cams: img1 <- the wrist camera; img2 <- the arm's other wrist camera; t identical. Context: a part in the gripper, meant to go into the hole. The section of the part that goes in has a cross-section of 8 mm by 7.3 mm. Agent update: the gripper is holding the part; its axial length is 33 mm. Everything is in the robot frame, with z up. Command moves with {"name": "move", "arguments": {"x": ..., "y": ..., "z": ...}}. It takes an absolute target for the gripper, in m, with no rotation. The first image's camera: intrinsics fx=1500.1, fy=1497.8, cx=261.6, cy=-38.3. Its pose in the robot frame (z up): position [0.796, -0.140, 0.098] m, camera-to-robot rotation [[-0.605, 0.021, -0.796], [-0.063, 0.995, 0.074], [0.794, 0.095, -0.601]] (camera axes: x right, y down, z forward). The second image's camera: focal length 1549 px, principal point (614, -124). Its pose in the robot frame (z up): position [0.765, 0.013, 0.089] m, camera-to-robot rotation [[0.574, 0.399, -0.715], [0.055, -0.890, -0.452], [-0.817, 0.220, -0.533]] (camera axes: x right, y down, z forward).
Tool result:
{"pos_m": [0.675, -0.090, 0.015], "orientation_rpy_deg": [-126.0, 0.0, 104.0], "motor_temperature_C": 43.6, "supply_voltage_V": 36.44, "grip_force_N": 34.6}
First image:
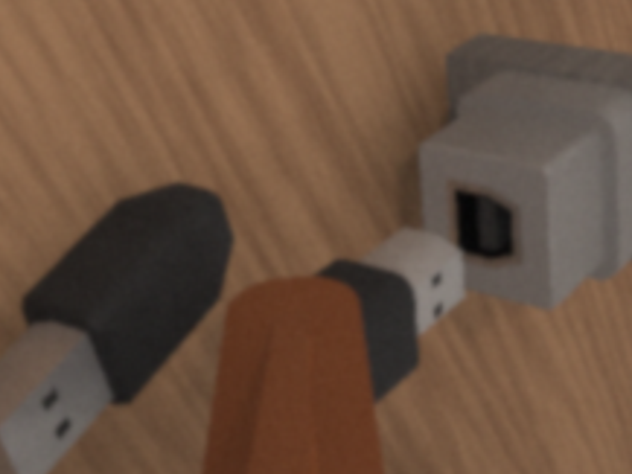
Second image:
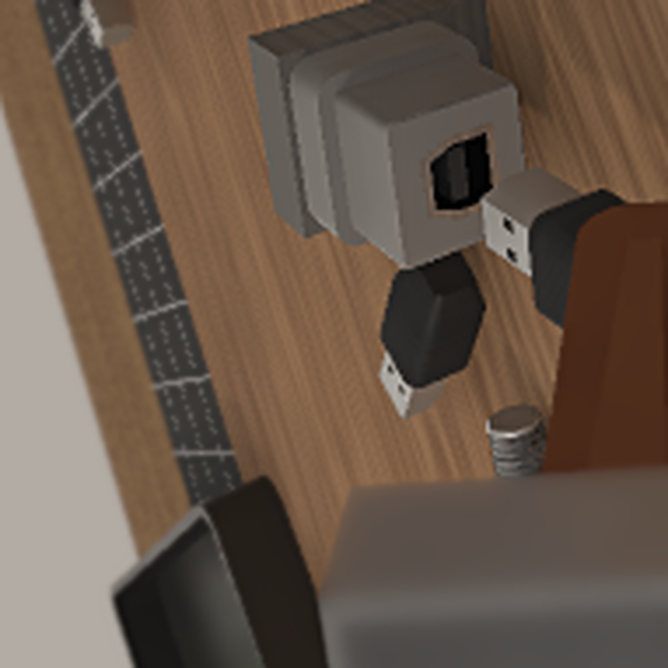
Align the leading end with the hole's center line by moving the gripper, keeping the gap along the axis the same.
{"name": "move", "arguments": {"x": 0.675, "y": -0.090, "z": 0.015}}
